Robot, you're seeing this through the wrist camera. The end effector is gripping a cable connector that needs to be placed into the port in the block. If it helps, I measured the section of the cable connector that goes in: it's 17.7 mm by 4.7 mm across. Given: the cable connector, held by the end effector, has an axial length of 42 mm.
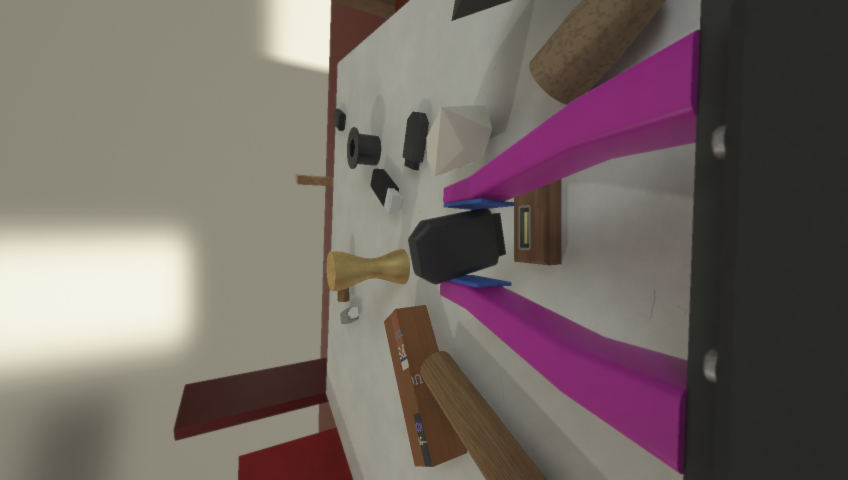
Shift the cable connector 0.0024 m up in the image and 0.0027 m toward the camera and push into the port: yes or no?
No. That move goes the wrong way. Tilt the cable connector's tail end 10 degrees up in the image, pivoting on its leading end. Shift the cable connector 0.0024 m up in the image and 0.0027 m away from the camera. Then push it straight in.
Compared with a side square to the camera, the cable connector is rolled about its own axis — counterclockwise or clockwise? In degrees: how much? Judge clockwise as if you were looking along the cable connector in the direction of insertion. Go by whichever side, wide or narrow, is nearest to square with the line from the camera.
clockwise, 10 degrees
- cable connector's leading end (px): (499, 233)
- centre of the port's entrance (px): (524, 227)
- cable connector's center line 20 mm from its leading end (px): (462, 243)
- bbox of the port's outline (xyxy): [520, 207, 529, 248]
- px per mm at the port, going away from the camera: 1.6
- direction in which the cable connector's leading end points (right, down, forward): [0.85, -0.21, 0.49]
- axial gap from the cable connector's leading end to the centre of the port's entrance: 0.0171 m
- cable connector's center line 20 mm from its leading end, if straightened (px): (460, 234)
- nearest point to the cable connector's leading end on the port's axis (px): (495, 228)
